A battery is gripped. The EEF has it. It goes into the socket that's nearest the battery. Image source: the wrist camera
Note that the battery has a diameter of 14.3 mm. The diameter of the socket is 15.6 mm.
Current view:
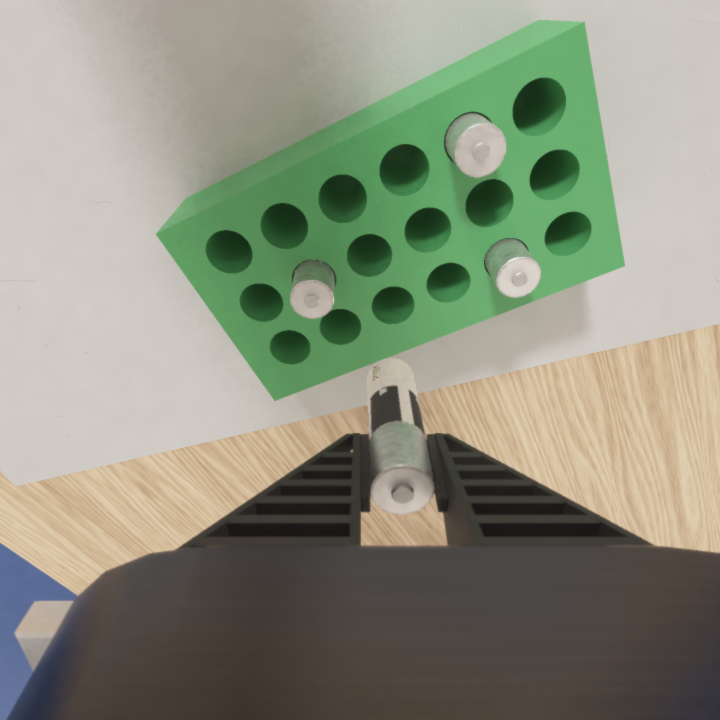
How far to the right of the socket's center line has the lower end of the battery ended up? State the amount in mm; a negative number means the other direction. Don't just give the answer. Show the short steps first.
Tip at (390, 378), socket at (393, 305)
Gap along the axis ≈ 38.8 mm
Pushed straight in, it lands at (382, 315)
Its miss has a component of 11.9 px left
Scale that way ≈ 2.74 px/mm
Offset = 11.9 / 2.74 = 4.3 mm
=> -4.3
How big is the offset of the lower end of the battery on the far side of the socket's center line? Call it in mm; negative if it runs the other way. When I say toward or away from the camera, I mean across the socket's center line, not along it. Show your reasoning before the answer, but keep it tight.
Tip at (390, 378), socket at (393, 305)
Gap along the axis ≈ 38.8 mm
Pushed straight in, it lands at (382, 315)
Its miss has a component of 8.2 px to the far side
Scale that way ≈ 2.39 px/mm
Offset = 8.2 / 2.39 = 3.4 mm
=> 3.4
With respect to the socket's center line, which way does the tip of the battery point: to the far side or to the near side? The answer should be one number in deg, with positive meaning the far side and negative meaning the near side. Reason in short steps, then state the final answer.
If it were straight, the battery would be seen about 37° from end-on
It's seen about 30° from end-on
Its back end leans 37 - 30 = 7° to the near side, so its tip points to the far side
=> 7
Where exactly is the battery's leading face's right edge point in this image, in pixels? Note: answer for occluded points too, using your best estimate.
(413, 374)
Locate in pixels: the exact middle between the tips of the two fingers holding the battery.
(397, 439)
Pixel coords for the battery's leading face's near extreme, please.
(387, 357)
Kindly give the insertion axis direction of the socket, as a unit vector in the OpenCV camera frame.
[-0.03, -0.57, 0.82]
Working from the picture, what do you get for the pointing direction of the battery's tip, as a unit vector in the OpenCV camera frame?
[0.00, -0.46, 0.89]
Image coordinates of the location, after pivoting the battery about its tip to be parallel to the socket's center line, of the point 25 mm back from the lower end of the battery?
(397, 434)
